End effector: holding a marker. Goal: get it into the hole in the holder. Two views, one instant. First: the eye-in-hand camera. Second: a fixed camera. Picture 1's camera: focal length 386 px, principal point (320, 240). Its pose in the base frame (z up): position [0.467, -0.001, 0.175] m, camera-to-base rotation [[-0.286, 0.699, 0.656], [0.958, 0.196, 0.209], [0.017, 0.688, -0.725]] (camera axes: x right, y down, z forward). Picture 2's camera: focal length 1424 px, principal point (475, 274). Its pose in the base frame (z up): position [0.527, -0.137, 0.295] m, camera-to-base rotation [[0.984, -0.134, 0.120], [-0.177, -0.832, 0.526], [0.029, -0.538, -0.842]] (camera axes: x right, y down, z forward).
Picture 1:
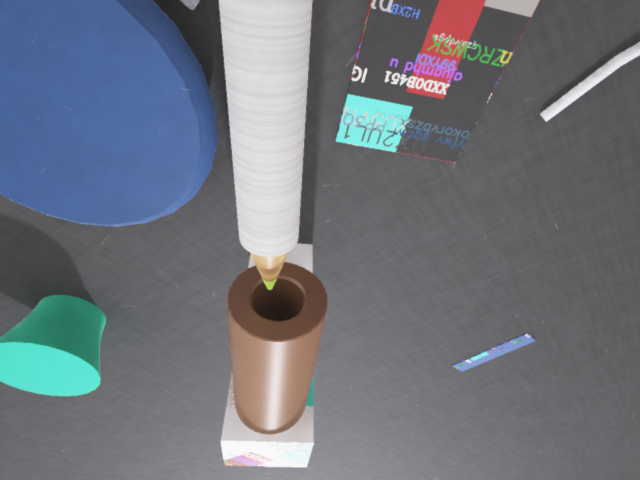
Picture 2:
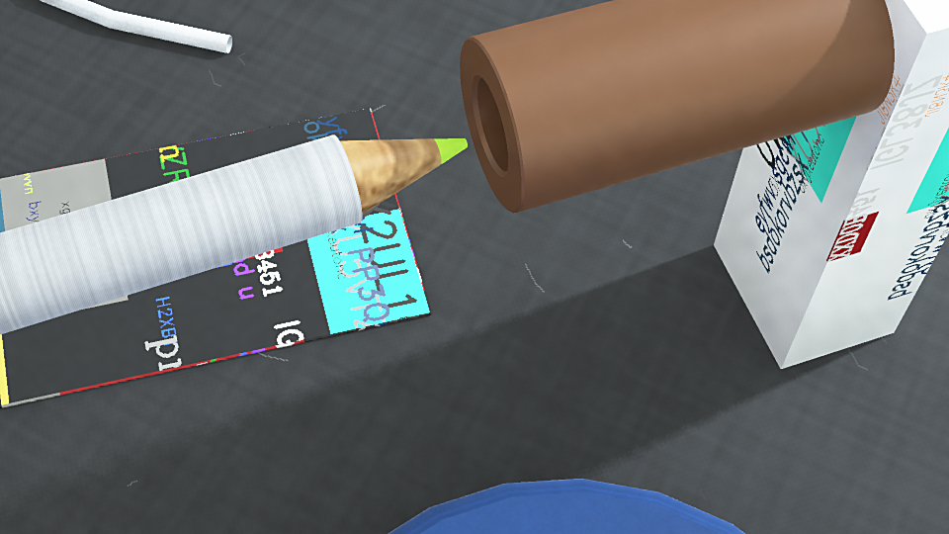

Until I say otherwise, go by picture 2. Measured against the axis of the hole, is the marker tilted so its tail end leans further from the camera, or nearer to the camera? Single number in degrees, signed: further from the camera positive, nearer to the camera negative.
-1

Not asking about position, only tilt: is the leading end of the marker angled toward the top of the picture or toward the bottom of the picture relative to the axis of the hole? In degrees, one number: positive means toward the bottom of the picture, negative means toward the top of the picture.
-2

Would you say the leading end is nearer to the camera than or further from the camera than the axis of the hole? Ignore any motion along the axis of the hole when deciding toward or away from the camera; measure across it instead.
nearer

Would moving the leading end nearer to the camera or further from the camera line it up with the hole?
further
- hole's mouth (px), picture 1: (278, 297)
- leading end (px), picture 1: (269, 287)
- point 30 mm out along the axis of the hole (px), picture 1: (283, 226)
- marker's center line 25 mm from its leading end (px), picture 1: (269, 226)
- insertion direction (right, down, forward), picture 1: [-0.12, 0.72, 0.68]
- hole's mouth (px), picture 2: (489, 126)
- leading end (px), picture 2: (466, 142)
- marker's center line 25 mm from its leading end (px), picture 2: (329, 184)
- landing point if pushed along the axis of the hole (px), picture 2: (495, 135)
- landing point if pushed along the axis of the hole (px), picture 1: (269, 298)

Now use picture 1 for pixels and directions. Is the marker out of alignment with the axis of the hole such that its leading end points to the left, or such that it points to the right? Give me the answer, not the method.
right

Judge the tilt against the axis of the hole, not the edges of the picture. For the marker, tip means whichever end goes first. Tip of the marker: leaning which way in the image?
Right
